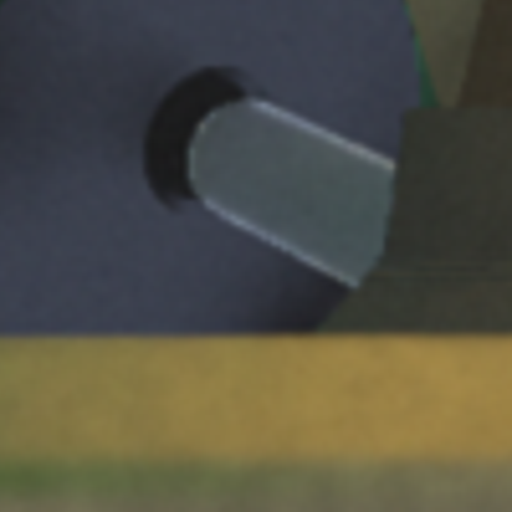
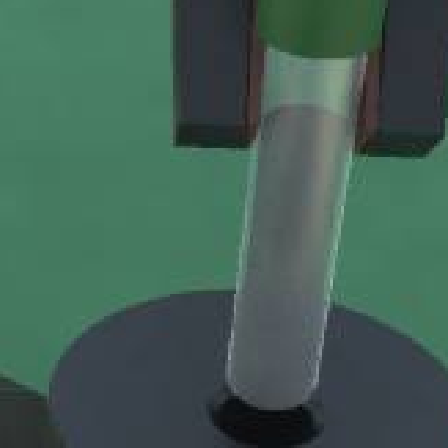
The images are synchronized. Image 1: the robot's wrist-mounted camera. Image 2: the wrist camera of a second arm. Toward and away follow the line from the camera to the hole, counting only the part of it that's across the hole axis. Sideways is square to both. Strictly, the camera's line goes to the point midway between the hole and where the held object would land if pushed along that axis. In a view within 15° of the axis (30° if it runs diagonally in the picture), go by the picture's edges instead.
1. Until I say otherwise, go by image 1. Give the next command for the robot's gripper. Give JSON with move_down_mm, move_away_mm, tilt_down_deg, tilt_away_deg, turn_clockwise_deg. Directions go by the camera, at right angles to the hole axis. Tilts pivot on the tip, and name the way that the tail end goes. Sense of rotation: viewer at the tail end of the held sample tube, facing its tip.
{"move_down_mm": 0.0, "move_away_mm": 0.0, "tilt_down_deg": 0, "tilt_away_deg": 0, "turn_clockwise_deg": 0}
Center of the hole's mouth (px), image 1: [209, 141]
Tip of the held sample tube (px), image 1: [233, 153]
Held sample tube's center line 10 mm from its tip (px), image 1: [313, 193]
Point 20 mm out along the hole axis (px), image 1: [370, 222]
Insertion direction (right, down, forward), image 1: [-0.64, -0.27, 0.72]
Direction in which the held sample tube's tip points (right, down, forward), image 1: [-0.65, -0.27, 0.71]
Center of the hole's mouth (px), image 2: [266, 412]
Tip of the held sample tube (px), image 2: [270, 385]
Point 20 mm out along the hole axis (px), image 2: [289, 240]
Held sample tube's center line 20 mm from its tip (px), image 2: [294, 210]
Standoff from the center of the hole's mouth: 3.3 mm
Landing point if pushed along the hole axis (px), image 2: [266, 411]
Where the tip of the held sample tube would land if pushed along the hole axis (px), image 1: [209, 141]
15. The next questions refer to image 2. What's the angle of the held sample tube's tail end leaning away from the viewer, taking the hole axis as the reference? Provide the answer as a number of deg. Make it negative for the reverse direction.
0
